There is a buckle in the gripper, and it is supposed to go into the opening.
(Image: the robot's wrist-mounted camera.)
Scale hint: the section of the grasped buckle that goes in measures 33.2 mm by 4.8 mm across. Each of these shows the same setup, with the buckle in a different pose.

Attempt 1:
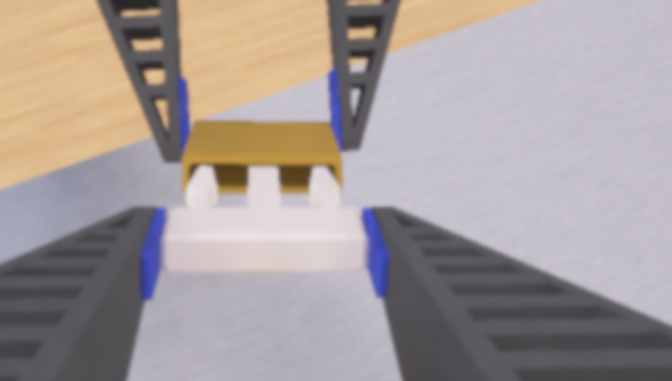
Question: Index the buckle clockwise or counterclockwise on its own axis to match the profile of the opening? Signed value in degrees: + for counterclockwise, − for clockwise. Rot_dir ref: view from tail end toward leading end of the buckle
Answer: 0
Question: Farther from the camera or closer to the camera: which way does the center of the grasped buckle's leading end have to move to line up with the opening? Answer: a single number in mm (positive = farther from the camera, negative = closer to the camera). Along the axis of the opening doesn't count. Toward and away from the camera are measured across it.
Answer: 0.0
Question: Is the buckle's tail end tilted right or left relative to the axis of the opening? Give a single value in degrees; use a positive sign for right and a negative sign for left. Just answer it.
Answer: 0
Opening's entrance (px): x=262, y=175
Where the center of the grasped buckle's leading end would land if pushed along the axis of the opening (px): x=262, y=175

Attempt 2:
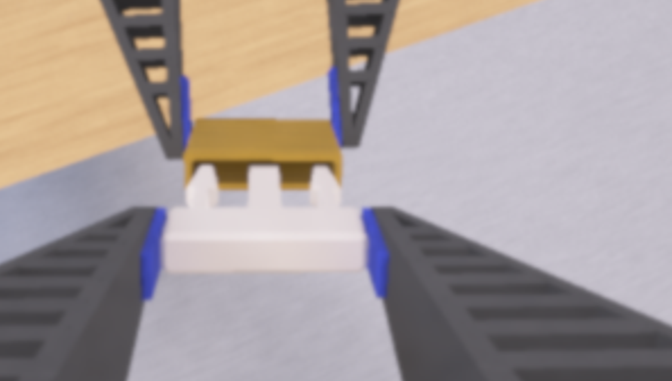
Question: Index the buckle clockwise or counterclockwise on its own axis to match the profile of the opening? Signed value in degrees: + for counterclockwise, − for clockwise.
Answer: 0
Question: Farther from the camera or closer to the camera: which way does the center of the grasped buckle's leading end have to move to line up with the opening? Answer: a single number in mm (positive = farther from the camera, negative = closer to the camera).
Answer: 0.0
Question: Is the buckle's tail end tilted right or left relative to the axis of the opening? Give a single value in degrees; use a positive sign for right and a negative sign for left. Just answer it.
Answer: 0
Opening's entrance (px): x=263, y=171
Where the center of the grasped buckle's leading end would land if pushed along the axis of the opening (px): x=263, y=171

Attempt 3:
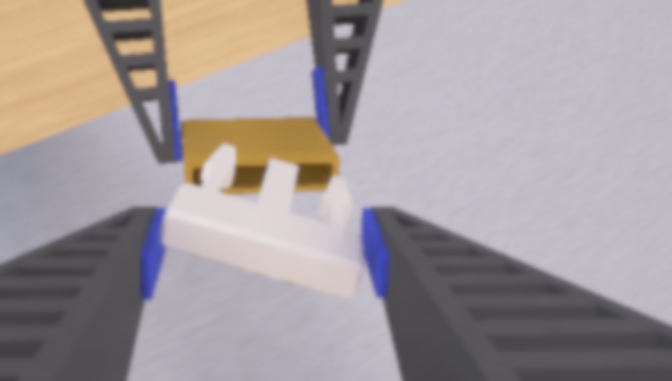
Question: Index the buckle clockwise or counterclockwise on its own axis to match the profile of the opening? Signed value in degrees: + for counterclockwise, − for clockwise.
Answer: 14
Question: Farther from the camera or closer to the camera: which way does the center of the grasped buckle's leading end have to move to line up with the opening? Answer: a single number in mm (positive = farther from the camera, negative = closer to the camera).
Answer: 2.4
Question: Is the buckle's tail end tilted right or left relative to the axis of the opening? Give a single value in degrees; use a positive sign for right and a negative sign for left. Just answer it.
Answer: -13
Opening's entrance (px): x=263, y=176
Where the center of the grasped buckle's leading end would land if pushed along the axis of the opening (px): x=277, y=160

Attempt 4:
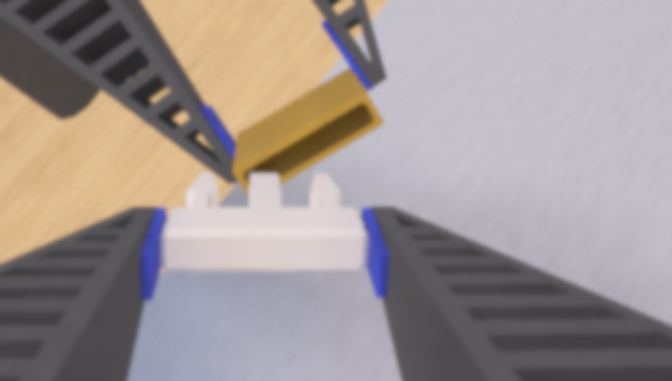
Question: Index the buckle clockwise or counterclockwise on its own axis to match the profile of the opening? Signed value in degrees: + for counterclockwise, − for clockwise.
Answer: 32
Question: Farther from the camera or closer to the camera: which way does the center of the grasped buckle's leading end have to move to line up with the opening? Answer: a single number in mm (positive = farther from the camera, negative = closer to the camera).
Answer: -5.7
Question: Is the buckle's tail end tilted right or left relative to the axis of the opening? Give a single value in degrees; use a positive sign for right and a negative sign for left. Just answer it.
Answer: 0
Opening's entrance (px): x=308, y=147
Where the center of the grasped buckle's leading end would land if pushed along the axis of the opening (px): x=264, y=175

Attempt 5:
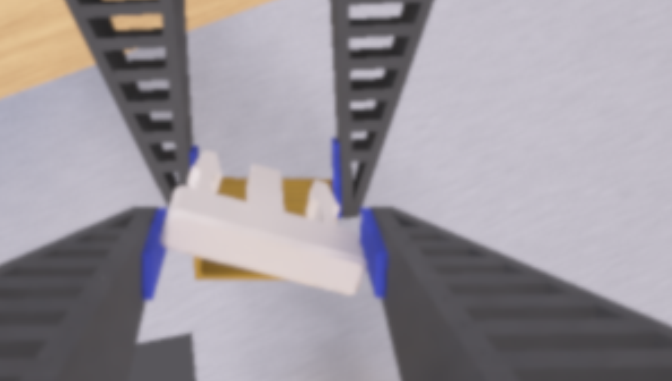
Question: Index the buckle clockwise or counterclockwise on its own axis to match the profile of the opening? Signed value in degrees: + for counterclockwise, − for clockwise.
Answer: 16
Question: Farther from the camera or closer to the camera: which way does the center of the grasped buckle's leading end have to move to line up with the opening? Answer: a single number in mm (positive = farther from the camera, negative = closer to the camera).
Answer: 31.5
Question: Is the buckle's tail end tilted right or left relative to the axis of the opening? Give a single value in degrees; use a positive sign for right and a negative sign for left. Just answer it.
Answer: 1
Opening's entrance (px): x=267, y=267
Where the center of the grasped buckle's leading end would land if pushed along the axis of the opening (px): x=264, y=165

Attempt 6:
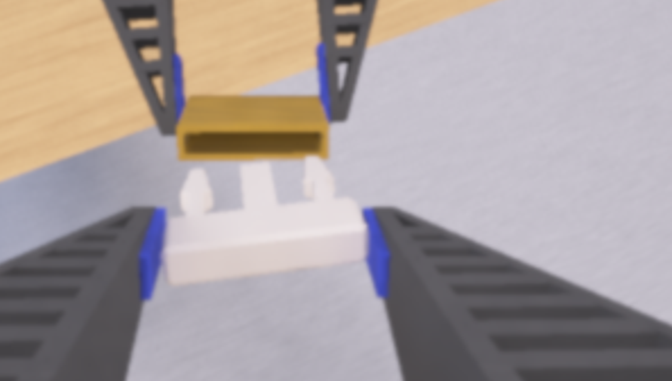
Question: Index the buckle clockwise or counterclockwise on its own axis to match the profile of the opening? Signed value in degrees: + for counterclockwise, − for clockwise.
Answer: -5
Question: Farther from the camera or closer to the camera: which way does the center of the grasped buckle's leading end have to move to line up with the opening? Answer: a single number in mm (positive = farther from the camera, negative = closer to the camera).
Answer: -3.7
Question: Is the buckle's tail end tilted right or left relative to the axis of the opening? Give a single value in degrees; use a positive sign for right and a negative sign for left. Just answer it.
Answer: 3
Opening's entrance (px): x=253, y=142
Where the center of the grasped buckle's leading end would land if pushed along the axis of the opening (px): x=255, y=157
